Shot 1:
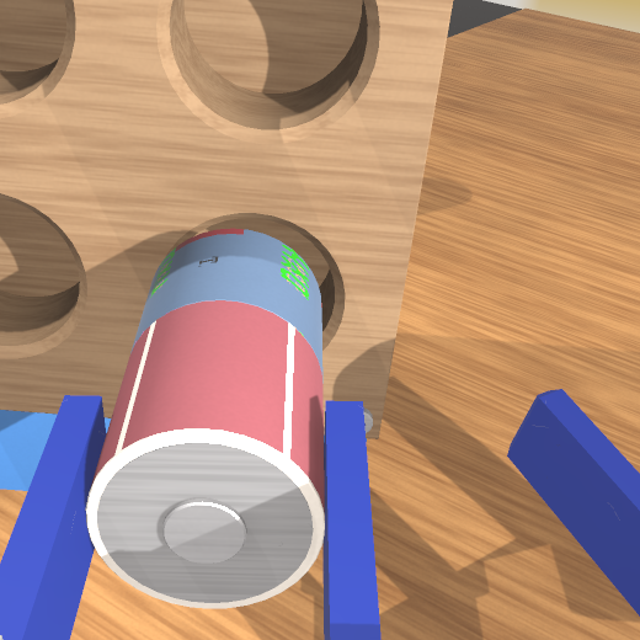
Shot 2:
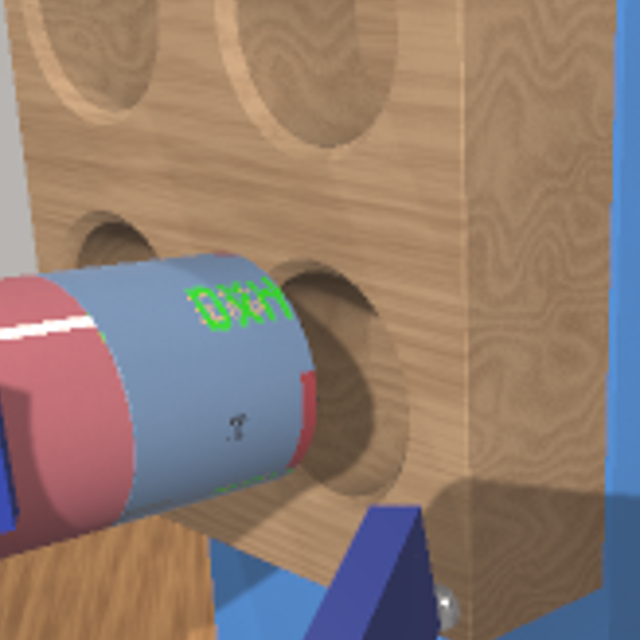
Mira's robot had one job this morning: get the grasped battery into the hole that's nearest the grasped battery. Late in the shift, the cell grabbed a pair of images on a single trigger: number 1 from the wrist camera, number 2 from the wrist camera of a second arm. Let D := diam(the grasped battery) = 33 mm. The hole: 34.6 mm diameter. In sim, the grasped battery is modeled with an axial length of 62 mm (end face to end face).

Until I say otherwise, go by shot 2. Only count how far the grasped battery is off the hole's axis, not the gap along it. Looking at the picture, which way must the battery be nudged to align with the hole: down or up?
Down
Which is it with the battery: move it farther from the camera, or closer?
Move it closer to the camera, 0.8 mm.
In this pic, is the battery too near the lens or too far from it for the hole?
Too far
